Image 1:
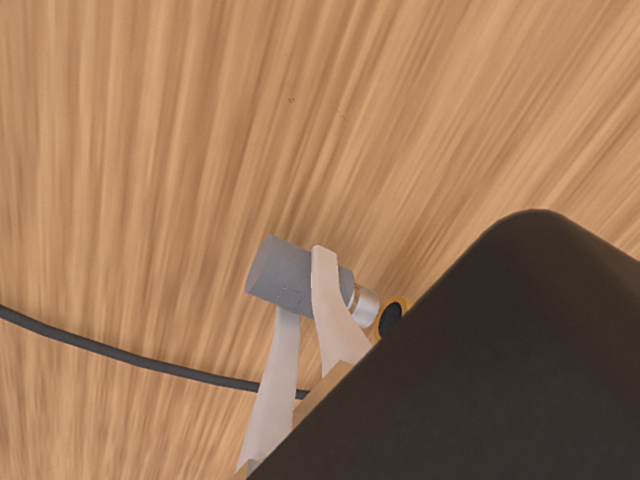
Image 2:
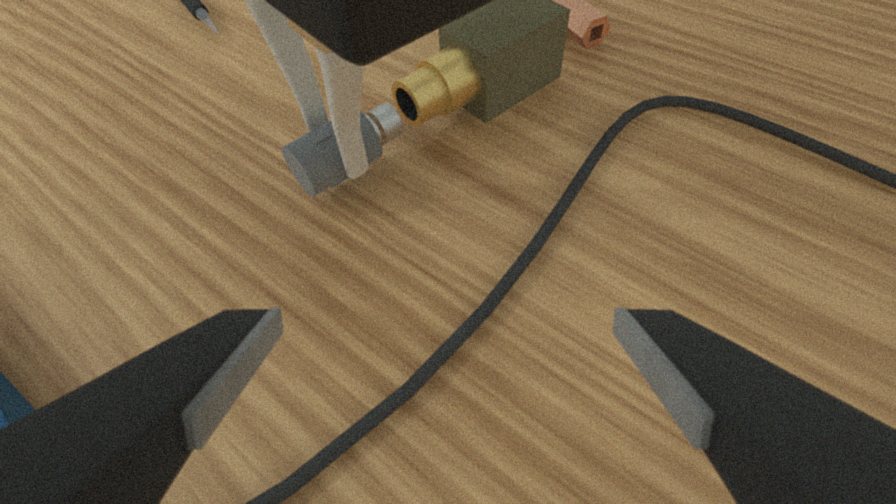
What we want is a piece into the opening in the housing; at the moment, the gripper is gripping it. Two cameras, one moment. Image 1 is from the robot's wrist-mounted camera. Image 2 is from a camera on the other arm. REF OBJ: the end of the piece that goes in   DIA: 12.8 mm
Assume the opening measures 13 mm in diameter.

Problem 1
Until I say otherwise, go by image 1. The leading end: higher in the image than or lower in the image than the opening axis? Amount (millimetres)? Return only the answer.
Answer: 0.2 mm higher

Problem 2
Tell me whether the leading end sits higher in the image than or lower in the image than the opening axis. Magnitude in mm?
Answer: 0.2 mm higher

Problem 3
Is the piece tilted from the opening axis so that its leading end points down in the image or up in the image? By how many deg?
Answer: 0 degrees

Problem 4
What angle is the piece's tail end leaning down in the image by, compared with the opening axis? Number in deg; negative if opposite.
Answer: 0

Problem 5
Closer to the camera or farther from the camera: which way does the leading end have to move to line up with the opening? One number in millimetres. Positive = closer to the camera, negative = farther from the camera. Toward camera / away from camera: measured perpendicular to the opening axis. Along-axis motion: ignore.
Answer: 2.0

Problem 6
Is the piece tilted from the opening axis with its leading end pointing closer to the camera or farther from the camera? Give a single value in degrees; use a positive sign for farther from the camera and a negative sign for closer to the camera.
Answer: 0
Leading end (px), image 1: (369, 310)
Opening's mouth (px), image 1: (389, 320)
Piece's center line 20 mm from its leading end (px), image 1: (316, 287)
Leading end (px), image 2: (392, 118)
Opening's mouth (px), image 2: (406, 104)
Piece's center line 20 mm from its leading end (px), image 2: (347, 144)
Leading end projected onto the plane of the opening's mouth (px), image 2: (408, 109)
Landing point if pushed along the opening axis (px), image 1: (387, 318)

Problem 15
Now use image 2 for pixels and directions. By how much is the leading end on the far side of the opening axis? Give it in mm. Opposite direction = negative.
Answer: 0.4

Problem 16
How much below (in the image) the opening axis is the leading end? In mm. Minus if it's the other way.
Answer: 2.0
